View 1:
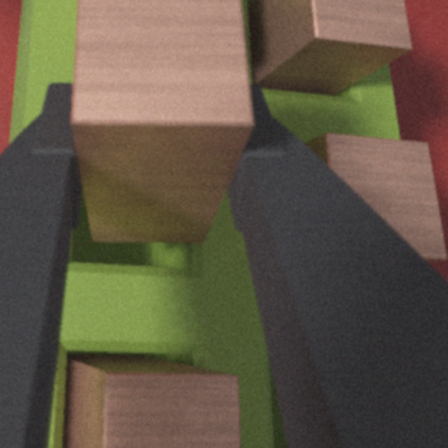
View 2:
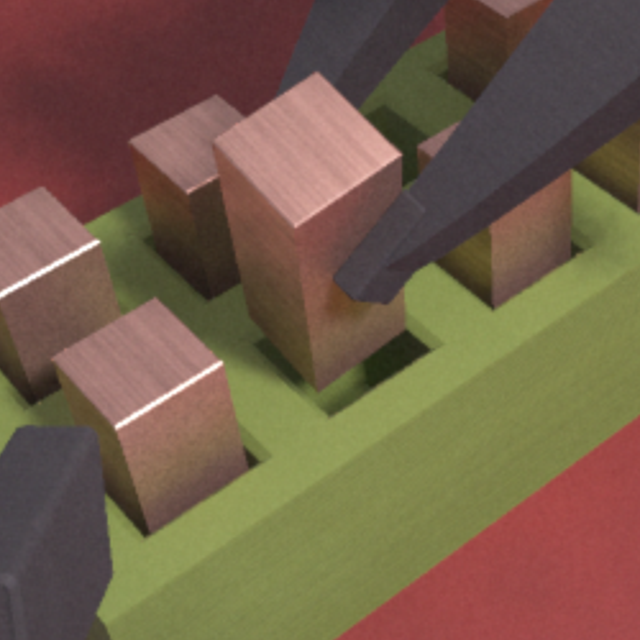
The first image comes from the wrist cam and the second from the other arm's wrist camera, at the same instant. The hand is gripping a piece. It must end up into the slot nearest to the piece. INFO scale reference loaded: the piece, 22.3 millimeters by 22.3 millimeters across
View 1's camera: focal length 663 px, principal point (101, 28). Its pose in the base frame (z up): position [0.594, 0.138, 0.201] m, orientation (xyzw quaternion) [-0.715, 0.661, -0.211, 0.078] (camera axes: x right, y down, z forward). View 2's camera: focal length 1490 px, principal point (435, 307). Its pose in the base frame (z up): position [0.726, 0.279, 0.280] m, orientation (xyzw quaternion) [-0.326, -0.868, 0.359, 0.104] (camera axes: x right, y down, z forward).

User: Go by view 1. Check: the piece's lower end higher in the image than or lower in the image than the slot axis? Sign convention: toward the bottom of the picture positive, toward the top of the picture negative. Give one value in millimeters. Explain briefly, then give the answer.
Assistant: Tip at (147, 188), slot at (135, 201)
Gap along the axis ≈ 5.4 mm
Pushed straight in, it lands at (140, 193)
Its miss has a component of 8.2 px toward the top of the picture
Scale that way ≈ 4.69 px/mm
Offset = 8.2 / 4.69 = 1.7 mm
So: -1.7
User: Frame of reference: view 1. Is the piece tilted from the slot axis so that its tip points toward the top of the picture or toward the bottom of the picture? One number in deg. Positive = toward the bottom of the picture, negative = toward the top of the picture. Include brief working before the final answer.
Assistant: Tip at (147, 188)
50 mm back along its center line: (156, 83)
If it were straight, that would be at (239, 127)
The difference has a component of 43.5 px toward the top of the picture
At about 6.7 px/mm, that's 43.5 / 6.7 = 6.5 mm
Its back end leans asin(6.5 / 50) = 7° that way, so its tip points toward the bottom of the picture
So: 7
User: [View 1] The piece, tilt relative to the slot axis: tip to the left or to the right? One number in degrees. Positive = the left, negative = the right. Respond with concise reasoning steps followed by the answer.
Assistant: Tip at (147, 188)
50 mm back along its center line: (156, 83)
If it were straight, that would be at (239, 127)
The difference has a component of 76.3 px to the left
At about 6.63 px/mm, that's 76.3 / 6.63 = 11.5 mm
Its back end leans asin(11.5 / 50) = 13° that way, so its tip points to the right
So: -13
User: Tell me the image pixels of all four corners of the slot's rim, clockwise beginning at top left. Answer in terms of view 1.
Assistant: (79, 136), (192, 146), (194, 268), (72, 261)
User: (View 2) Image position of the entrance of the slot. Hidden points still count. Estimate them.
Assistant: (340, 340)
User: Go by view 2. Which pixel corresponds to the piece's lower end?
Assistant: (327, 323)
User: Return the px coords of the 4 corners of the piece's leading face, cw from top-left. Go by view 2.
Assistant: (249, 317), (336, 256), (405, 329), (317, 394)
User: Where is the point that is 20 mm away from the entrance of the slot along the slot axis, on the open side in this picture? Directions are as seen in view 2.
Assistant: (330, 270)
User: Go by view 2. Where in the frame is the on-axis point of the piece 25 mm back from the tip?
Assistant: (319, 259)
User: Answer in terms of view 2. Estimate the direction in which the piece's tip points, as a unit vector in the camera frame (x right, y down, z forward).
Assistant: [-0.01, 0.48, 0.88]
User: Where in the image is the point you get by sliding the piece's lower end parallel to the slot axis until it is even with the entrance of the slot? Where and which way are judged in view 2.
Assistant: (330, 341)
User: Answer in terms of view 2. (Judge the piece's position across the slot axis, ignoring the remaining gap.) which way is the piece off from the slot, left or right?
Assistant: left
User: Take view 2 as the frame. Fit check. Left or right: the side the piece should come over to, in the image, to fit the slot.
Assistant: Right
